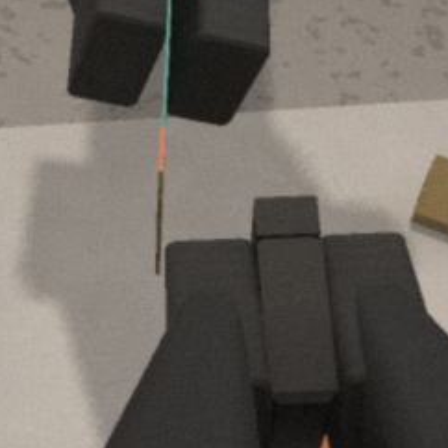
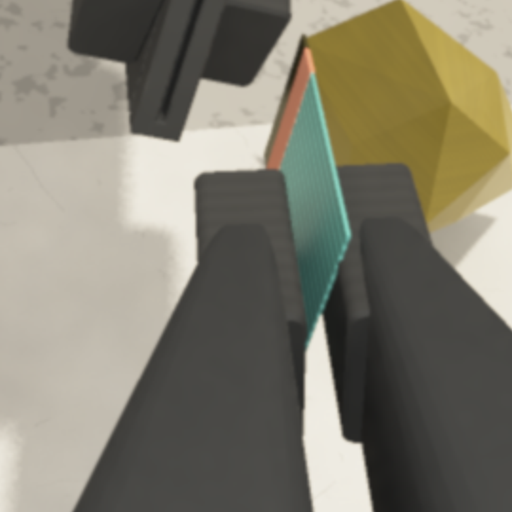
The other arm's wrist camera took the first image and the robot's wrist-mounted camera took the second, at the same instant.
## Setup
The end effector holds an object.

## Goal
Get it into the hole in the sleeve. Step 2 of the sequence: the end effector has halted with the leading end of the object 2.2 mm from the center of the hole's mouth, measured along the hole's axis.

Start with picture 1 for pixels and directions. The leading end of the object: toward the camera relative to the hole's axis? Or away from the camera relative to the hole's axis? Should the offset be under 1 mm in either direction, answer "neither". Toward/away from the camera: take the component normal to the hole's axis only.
neither

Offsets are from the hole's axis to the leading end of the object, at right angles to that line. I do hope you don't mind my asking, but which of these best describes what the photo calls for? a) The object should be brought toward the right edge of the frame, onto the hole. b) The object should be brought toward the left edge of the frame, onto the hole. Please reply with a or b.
a

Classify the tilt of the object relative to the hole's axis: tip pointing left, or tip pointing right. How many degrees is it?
Left, 4°

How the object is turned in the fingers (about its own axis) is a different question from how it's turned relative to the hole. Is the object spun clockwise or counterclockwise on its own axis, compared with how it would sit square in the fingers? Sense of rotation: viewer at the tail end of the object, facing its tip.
Clockwise
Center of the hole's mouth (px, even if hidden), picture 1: (278, 247)
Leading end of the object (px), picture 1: (158, 239)
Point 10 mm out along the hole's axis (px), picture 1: (272, 177)
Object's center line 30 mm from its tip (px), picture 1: (167, 45)
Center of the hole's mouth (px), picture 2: (180, 61)
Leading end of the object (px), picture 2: (284, 95)
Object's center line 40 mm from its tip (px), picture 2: (318, 293)
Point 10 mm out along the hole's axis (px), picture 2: (186, 101)
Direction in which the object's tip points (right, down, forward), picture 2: [-0.05, -0.52, 0.86]
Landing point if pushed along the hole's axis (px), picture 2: (281, 87)
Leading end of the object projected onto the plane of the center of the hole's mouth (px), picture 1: (159, 255)

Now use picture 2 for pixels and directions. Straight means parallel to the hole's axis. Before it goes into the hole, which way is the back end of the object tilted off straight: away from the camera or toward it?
The back end is tilted 2° toward the camera.

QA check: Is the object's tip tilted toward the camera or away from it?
The tip is tilted 2° away from the camera.
